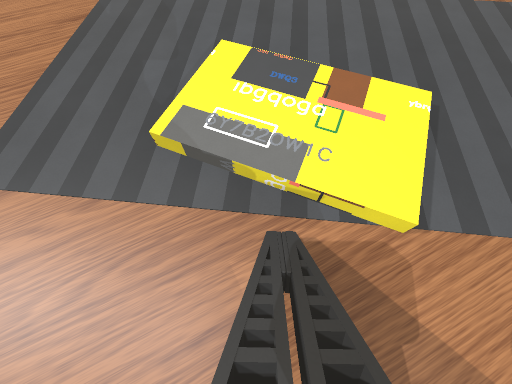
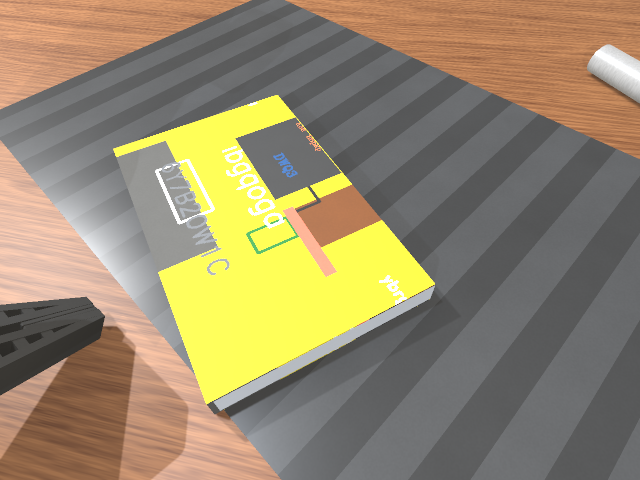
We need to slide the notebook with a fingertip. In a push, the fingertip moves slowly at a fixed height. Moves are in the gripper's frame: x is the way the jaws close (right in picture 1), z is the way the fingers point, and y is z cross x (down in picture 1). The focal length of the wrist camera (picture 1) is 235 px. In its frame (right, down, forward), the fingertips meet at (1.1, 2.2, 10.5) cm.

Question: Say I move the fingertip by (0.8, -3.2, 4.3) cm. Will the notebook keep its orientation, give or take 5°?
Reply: Yes

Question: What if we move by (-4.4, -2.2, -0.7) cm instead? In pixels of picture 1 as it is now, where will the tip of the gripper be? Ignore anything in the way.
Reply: (167, 203)

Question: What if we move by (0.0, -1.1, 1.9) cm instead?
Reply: (277, 198)
